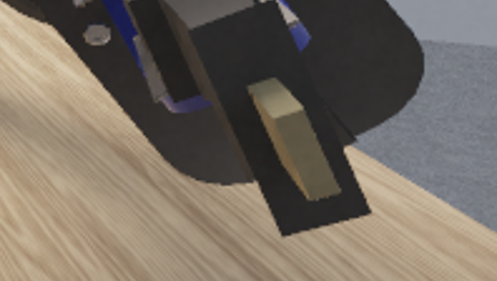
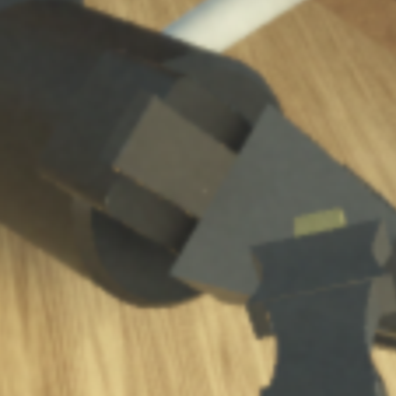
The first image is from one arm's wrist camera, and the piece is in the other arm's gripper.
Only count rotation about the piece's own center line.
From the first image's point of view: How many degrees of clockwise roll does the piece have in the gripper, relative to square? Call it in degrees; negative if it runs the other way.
12.6
